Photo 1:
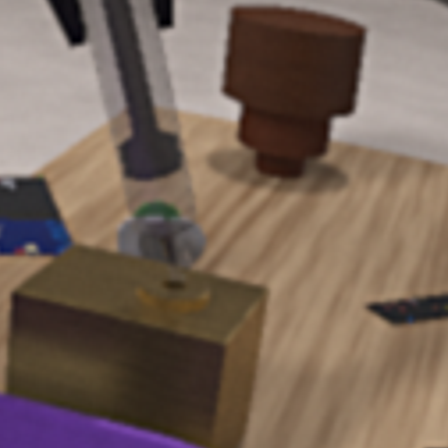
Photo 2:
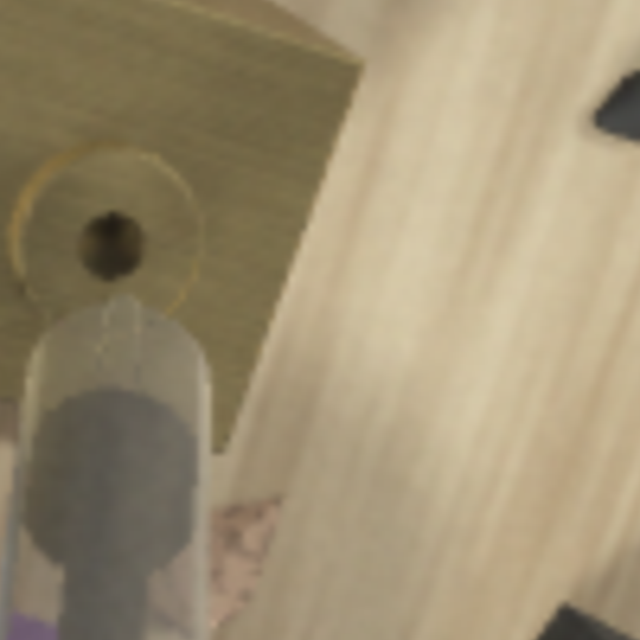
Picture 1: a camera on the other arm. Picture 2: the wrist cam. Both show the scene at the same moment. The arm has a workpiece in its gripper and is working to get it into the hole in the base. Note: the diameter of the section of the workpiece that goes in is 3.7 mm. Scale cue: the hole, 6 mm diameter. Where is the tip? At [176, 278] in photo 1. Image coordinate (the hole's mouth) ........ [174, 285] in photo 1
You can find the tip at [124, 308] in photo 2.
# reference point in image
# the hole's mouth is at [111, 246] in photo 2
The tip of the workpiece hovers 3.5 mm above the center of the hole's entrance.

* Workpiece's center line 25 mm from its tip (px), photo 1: [156, 180]
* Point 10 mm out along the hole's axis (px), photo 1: [179, 245]
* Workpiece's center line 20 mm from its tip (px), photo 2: [116, 417]
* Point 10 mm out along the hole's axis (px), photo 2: [142, 281]
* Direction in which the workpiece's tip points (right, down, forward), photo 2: [0.01, -0.59, 0.81]
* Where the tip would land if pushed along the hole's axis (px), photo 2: [113, 296]
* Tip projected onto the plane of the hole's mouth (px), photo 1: [175, 292]
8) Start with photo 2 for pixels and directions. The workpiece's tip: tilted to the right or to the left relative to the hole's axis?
Right
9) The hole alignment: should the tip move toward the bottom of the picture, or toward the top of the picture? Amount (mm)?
4 mm up
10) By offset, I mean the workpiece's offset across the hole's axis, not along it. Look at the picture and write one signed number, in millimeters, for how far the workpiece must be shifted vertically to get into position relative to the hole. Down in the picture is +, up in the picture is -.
-4 mm
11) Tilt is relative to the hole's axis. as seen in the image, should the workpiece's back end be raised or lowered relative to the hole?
it should be raised.
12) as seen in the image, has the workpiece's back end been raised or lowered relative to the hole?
it's been lowered.
